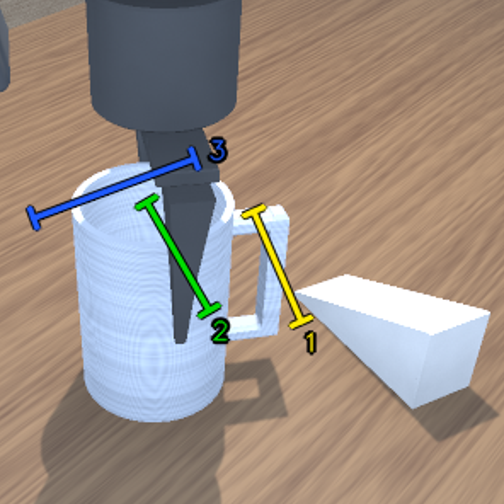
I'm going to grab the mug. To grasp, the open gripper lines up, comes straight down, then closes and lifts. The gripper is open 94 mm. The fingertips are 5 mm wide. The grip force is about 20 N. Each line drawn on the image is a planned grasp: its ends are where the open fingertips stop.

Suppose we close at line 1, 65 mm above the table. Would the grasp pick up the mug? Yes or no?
Yes
